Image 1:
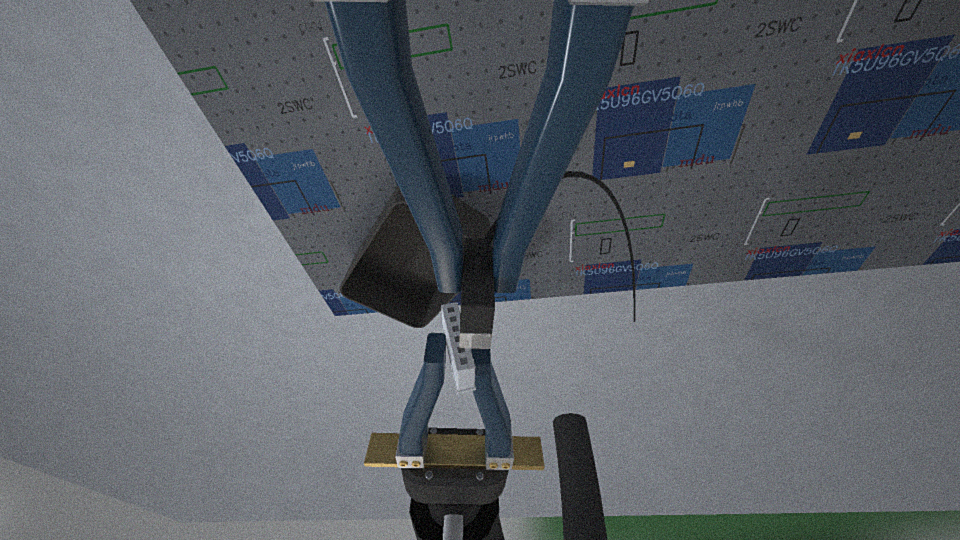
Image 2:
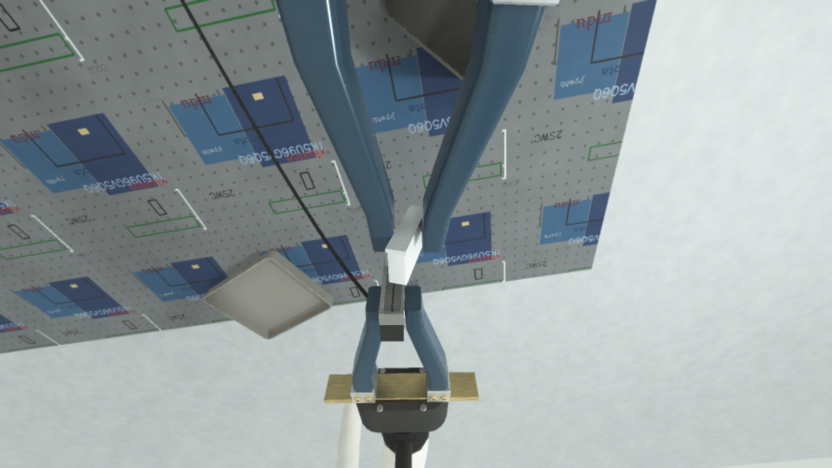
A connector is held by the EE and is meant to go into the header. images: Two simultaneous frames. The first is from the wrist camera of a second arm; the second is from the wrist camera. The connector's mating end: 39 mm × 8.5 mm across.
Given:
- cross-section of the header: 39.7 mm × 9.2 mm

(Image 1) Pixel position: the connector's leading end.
(457, 333)

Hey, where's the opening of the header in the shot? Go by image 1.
(475, 309)

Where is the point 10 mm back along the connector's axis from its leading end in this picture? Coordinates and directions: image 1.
(457, 345)

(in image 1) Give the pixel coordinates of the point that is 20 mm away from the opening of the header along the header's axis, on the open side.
(473, 338)

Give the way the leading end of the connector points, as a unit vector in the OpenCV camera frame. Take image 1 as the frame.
[0.03, -0.72, -0.70]

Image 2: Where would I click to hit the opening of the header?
(393, 281)

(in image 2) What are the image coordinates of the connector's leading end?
(408, 258)

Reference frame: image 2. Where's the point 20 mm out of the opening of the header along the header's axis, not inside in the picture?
(392, 253)

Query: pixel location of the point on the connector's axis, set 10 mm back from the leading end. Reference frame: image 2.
(408, 242)

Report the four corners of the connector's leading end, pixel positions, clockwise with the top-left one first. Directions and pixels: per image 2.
(410, 236), (425, 238), (406, 285), (388, 282)

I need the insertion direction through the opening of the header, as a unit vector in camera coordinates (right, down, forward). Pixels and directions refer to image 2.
[-0.03, 0.79, 0.61]

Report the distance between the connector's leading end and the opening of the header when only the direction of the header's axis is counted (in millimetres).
16.9

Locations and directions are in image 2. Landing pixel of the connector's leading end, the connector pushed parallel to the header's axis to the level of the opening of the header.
(408, 281)

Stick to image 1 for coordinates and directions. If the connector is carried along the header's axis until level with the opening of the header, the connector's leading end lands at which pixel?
(457, 308)

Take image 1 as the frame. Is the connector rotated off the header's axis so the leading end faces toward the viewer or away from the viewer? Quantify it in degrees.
5 degrees toward

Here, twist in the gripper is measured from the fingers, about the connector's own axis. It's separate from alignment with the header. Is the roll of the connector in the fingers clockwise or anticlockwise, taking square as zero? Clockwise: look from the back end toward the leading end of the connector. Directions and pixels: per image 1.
Clockwise

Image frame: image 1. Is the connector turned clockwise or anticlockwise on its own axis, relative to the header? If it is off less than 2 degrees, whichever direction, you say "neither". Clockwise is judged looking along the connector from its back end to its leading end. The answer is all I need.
Clockwise

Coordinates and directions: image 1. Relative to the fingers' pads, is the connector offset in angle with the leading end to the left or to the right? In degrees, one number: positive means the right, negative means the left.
-1

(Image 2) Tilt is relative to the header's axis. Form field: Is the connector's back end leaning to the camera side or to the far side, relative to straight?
The back end leans 5° to the far side.
